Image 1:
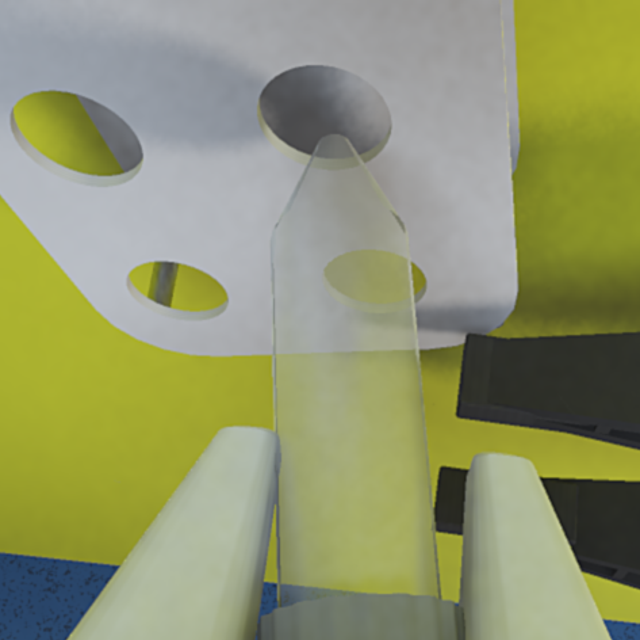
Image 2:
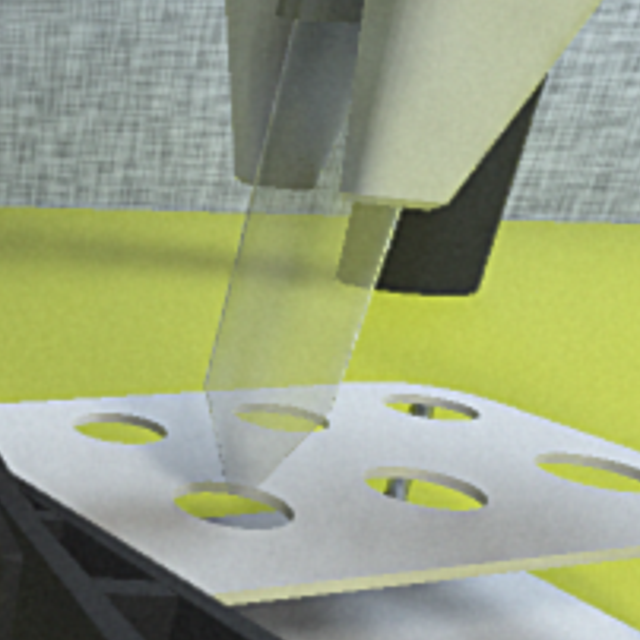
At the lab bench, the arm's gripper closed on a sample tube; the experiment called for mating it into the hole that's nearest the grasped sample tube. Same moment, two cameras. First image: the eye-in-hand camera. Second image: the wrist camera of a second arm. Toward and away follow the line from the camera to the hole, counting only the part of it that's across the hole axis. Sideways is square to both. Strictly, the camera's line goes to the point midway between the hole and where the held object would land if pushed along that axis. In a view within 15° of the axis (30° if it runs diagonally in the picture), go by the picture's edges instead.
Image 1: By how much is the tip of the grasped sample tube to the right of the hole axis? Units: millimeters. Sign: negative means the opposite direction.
1.7
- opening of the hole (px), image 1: [324, 121]
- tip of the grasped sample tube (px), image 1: [334, 146]
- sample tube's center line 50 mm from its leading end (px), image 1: [353, 491]
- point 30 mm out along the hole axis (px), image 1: [301, 306]
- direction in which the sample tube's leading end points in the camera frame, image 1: [-0.07, -0.93, 0.37]
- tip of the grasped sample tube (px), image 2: [240, 485]
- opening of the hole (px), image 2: [231, 504]
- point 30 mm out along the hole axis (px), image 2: [272, 320]
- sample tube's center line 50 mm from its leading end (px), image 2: [338, 150]
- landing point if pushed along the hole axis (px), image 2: [235, 508]
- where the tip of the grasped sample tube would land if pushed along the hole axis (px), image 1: [336, 123]
